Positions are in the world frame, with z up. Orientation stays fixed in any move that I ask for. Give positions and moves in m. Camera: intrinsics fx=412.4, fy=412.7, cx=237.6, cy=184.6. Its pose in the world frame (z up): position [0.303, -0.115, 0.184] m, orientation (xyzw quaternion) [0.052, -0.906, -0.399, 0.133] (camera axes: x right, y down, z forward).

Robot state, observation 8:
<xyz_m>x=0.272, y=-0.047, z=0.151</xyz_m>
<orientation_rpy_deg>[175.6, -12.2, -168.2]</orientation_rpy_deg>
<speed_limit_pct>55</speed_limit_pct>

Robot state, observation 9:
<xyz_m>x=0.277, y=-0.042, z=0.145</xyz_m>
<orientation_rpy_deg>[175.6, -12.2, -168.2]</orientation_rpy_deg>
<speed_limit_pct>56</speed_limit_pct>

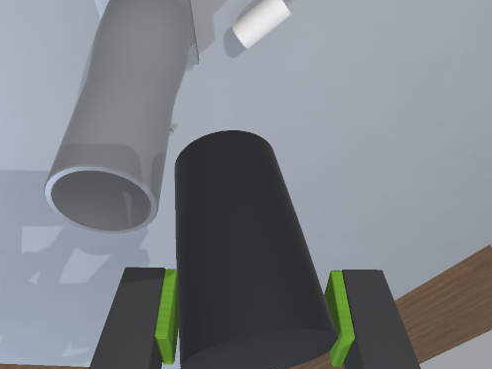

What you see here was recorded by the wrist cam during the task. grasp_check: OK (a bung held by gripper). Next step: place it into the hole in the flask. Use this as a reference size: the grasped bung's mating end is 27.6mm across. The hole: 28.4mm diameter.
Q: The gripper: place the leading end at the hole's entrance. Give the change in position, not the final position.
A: x=0.030, y=0.027, z=-0.012
